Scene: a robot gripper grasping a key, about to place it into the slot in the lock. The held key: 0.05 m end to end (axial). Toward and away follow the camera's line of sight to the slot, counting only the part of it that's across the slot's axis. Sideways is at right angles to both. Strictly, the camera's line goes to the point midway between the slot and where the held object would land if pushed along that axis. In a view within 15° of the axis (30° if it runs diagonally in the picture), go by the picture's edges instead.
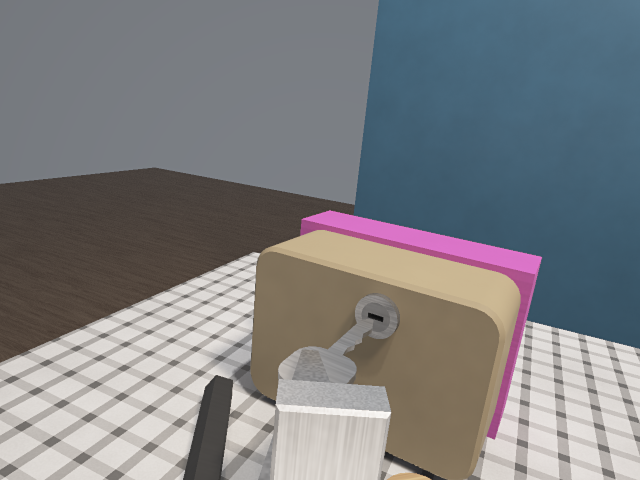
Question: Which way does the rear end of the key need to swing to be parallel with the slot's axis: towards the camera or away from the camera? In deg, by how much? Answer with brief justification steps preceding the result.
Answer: If it were straight, the key would be seen about 32° from end-on
It's seen about 35° from end-on
Its rear end leans 35 - 32 = 3° away from the camera, so its tip points towards the camera
=> Towards, 3 degrees
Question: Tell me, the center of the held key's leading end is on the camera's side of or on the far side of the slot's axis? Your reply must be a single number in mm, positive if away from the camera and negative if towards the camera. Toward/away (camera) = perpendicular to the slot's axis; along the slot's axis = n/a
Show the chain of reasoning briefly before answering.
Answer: Tip at (371, 321), slot at (375, 317)
Gap along the axis ≈ 7.7 mm
Pushed straight in, it lands at (378, 314)
Its miss has a component of 4.1 px towards the camera
Scale that way ≈ 2.15 px/mm
Offset = 4.1 / 2.15 = 1.9 mm
=> -1.9
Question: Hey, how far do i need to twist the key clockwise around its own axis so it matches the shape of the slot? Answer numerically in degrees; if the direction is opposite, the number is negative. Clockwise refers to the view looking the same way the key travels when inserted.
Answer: 0
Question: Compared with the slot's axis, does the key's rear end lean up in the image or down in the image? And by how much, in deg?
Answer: Down, 1 degree
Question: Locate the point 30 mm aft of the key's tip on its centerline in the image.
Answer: (332, 358)
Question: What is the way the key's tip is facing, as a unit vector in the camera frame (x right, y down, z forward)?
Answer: [0.51, -0.25, 0.82]
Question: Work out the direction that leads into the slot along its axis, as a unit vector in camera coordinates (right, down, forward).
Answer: [0.49, -0.20, 0.85]
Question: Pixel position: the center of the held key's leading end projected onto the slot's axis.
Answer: (367, 324)
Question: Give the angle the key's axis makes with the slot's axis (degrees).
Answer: 3 degrees
